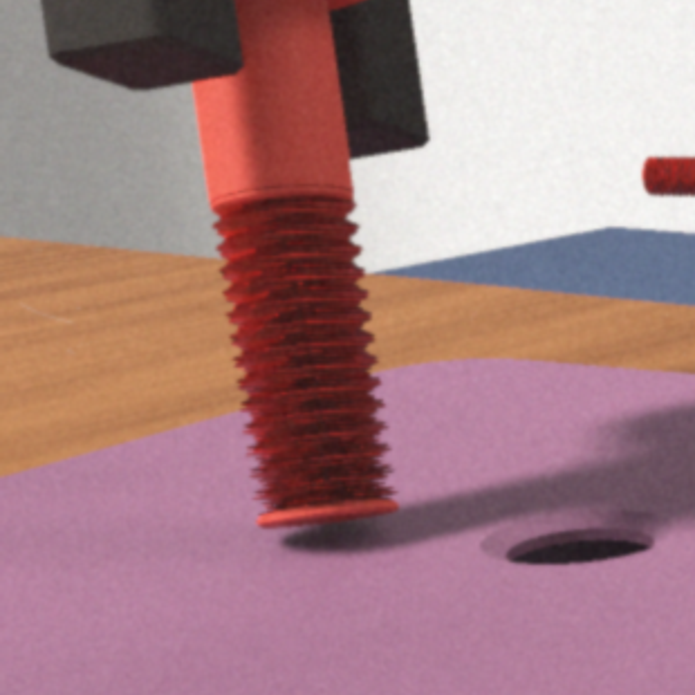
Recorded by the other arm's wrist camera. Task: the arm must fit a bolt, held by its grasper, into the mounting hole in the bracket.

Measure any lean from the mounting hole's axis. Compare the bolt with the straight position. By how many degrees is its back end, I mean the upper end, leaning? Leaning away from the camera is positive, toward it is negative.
+18°

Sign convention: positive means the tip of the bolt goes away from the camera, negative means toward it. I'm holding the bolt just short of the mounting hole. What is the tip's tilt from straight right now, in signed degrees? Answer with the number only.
-18

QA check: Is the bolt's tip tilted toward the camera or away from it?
The tip is tilted 18° toward the camera.

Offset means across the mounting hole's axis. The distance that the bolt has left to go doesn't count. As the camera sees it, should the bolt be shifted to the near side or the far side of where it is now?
the near side

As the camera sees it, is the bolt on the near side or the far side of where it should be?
the far side

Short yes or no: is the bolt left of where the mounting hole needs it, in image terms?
Yes

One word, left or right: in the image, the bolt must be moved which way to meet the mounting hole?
right

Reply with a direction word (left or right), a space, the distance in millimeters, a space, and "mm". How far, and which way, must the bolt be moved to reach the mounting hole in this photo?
right 16.7 mm
